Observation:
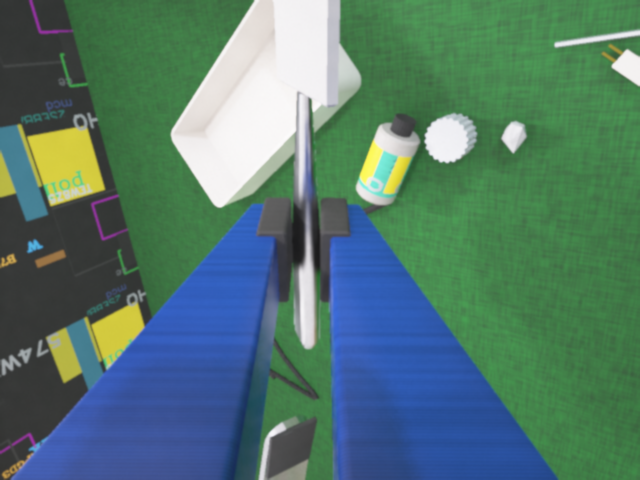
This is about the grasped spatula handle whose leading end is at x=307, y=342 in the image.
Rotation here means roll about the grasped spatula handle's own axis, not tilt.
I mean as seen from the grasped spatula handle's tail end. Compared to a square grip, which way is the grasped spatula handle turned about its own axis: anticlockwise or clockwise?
anticlockwise

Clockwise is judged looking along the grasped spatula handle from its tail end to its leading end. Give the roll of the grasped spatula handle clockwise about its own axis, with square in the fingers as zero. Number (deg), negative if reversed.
-24

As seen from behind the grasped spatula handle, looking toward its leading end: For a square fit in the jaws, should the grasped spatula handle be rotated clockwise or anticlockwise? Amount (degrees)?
clockwise, 24°

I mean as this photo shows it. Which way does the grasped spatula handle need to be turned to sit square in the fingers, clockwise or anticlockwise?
clockwise
